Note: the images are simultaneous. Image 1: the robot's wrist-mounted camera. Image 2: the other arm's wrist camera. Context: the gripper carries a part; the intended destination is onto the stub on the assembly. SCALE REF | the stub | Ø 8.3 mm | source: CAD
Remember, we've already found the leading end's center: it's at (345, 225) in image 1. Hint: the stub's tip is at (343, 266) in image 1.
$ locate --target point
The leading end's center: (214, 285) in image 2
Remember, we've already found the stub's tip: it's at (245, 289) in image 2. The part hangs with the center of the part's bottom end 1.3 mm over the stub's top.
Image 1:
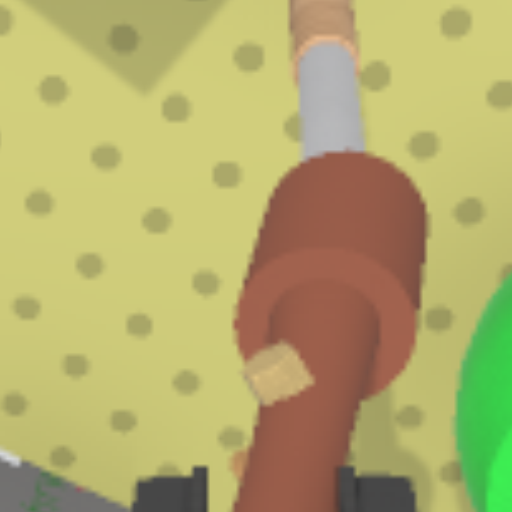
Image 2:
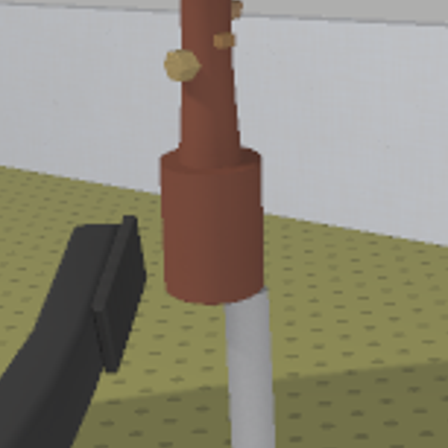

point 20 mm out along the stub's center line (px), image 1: (350, 350)
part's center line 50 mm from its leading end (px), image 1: (296, 463)
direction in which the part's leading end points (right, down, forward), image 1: [0.25, -0.56, 0.79]
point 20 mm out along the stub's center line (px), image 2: (240, 184)
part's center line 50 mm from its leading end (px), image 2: (205, 21)
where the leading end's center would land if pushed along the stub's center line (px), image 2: (214, 292)
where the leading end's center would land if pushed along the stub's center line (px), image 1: (344, 221)

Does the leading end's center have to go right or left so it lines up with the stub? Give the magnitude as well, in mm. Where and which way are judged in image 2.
right, 5.7 mm

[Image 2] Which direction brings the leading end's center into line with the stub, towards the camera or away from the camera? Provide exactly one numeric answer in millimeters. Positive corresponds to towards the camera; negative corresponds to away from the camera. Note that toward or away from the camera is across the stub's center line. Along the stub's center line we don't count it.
-0.9

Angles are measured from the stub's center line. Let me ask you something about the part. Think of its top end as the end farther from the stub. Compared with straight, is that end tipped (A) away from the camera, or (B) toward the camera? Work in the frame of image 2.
B

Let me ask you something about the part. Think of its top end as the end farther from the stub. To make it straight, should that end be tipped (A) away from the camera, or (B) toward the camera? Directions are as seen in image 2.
A

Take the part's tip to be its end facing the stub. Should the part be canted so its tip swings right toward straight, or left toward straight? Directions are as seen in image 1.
Left

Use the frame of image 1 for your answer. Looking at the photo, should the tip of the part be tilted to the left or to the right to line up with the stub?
To the left.

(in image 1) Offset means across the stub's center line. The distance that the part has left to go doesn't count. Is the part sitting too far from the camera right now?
No

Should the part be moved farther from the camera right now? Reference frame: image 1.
Yes
